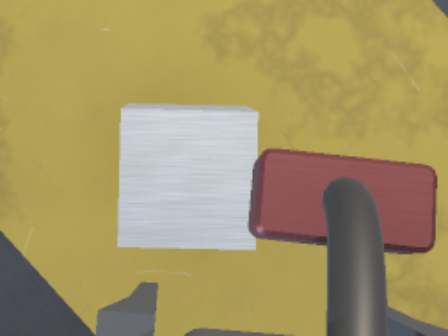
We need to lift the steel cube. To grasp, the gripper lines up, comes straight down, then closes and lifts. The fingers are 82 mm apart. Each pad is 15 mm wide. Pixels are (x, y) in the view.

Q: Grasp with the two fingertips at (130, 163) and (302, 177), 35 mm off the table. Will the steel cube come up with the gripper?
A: No
